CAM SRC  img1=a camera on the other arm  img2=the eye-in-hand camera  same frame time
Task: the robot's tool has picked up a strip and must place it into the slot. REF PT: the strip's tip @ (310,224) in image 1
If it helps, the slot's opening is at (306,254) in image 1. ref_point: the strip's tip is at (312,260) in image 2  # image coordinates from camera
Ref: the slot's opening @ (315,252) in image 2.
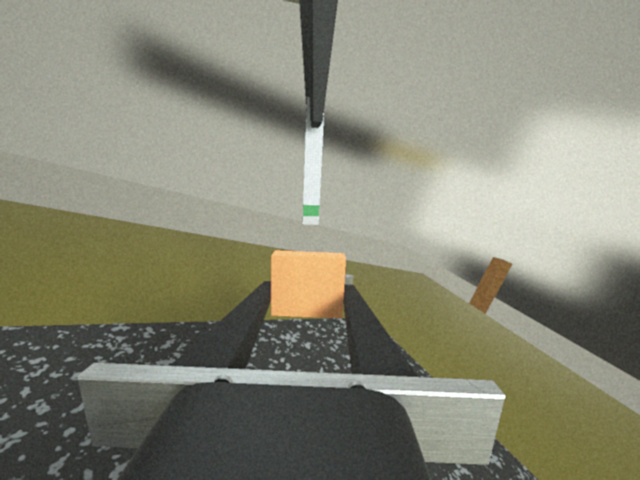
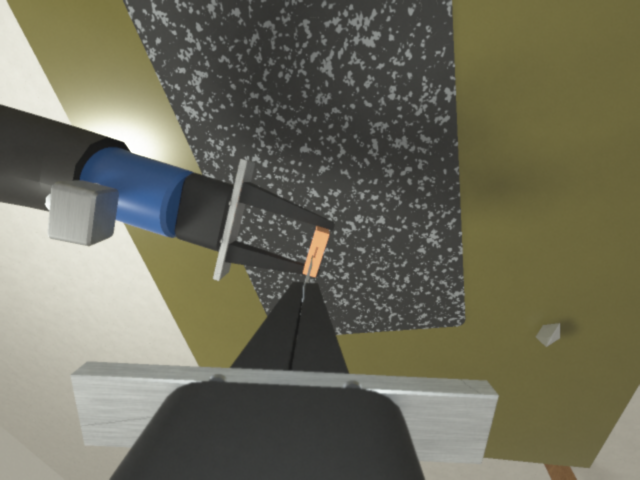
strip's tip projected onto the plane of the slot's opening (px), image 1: (309,255)

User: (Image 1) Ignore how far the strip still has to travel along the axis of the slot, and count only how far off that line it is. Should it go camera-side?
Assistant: No.

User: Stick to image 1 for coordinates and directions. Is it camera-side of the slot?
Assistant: Yes.
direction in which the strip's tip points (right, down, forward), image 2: [0.05, -0.24, 0.97]
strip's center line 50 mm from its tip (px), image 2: (305,287)
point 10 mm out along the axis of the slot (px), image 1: (306,236)
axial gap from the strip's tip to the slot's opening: 16.6 mm
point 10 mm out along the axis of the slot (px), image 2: (315,255)

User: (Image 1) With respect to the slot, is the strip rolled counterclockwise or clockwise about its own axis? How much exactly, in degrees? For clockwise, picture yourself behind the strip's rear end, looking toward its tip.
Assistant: counterclockwise, 14.3°

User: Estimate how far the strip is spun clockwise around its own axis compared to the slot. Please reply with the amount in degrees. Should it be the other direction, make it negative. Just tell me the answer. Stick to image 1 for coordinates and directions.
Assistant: -14.3
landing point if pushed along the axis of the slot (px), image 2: (313,254)

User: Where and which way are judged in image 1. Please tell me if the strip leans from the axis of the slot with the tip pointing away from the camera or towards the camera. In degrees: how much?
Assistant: away, 1.5°

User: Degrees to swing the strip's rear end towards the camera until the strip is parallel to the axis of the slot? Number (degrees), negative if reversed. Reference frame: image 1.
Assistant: -1.5
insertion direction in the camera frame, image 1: [-0.04, 0.98, 0.19]
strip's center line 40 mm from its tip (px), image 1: (313,142)
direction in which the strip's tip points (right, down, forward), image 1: [-0.05, 0.97, 0.22]
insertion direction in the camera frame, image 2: [0.03, -0.24, 0.97]

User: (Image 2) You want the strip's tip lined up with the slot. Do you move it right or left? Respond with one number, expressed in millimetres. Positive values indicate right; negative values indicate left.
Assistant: +1.8

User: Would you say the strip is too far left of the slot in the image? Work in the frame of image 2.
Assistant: Yes
